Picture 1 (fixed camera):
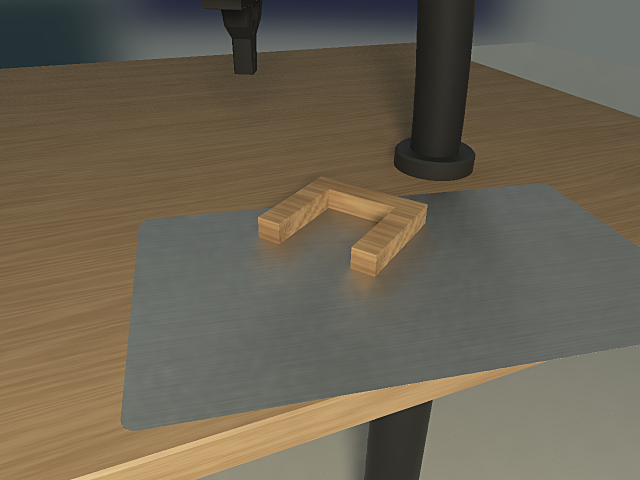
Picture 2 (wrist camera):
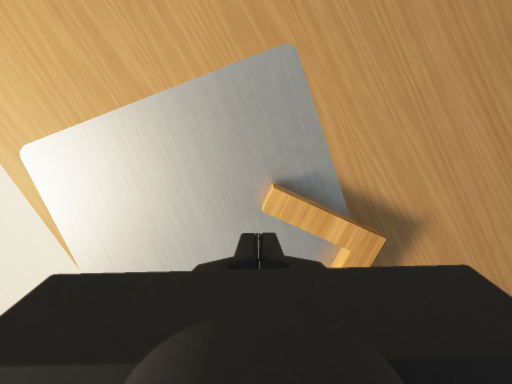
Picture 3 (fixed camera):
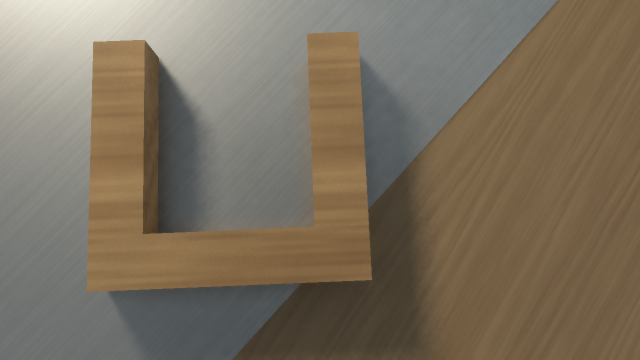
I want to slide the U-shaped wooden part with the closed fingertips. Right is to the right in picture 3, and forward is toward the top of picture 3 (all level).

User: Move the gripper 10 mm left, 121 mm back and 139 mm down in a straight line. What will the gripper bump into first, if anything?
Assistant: The U-shaped wooden part
